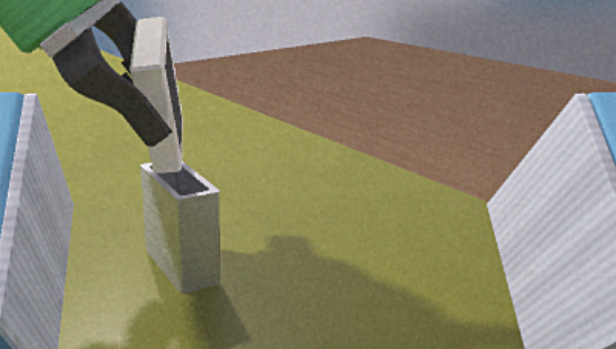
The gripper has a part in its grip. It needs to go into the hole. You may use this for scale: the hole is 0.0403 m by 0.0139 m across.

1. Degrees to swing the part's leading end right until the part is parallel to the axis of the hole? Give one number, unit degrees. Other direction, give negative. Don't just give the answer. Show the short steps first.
Leading end at (169, 145)
50 mm back along its center line: (150, 51)
If it were straight, that would be at (164, 35)
The difference has a component of 13.8 px left
At about 2.39 px/mm, that's 13.8 / 2.39 = 5.8 mm
Its top leans asin(5.8 / 50) = 7° that way, so its leading end points right
Answer: -7
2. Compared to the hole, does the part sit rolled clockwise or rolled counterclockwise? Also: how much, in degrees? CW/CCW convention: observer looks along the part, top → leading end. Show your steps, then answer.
Across its leading end, its midline runs from (158, 147) to (180, 144)
Matched to the hole, that would run from (159, 150) to (179, 142)
So it's rolled about 26° clockwise
Answer: clockwise, 26°
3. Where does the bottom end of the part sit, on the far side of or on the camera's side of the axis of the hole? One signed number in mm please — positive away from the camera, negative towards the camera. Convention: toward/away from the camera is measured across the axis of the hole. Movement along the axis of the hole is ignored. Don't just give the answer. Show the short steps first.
Leading end at (169, 145), hole at (177, 177)
Gap along the axis ≈ 9.6 mm
Pushed straight in, it lands at (170, 165)
Its miss has a component of 12.3 px away from the camera
Scale that way ≈ 0.78 px/mm
Offset = 12.3 / 0.78 = 15.8 mm
Answer: 15.8
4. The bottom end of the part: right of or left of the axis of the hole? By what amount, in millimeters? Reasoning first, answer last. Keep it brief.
Leading end at (169, 145), hole at (177, 177)
Gap along the axis ≈ 9.6 mm
Pushed straight in, it lands at (170, 165)
Its miss has a component of 7.4 px left
Scale that way ≈ 2.19 px/mm
Offset = 7.4 / 2.19 = 3.4 mm
Answer: left, 3.4 mm
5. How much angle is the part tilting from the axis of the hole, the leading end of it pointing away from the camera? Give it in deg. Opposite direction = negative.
20
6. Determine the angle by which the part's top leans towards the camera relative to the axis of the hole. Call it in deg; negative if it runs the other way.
20
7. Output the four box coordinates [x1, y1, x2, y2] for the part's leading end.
[156, 120, 180, 173]
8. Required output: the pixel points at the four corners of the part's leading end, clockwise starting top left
(159, 122), (180, 120), (179, 171), (156, 173)
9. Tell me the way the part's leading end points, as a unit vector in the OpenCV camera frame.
[0.12, 0.71, 0.70]
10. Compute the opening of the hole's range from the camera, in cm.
28.3 cm
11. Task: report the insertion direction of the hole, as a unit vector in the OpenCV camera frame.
[0.03, 0.91, 0.41]
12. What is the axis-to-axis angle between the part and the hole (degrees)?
21°
